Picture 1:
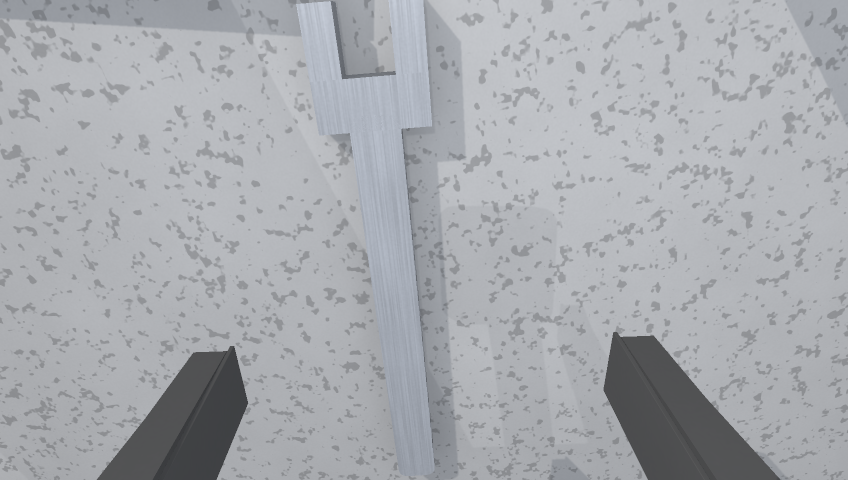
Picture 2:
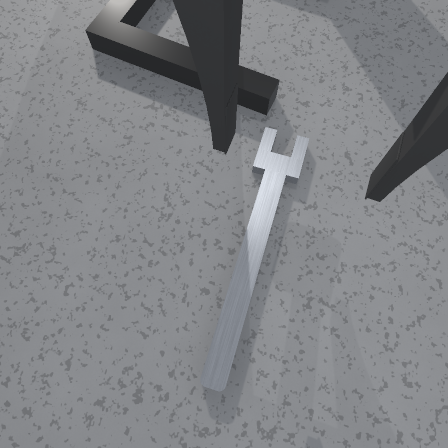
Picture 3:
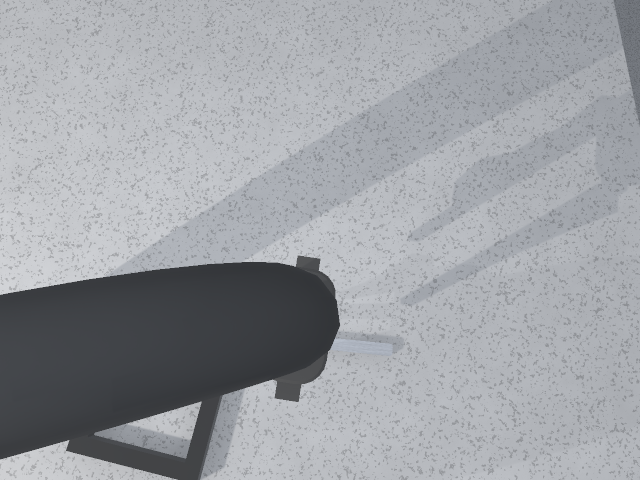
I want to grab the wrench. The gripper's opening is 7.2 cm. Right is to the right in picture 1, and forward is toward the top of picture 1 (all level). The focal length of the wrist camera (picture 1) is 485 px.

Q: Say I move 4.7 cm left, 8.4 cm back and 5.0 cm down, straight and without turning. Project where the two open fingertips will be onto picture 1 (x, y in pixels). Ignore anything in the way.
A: (192, 463) and (391, 456)

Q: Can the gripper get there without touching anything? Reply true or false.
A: true

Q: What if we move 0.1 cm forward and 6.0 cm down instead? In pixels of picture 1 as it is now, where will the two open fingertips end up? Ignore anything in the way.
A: (302, 238) and (538, 229)

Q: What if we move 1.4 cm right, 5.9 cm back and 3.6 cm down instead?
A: (354, 444) and (581, 435)
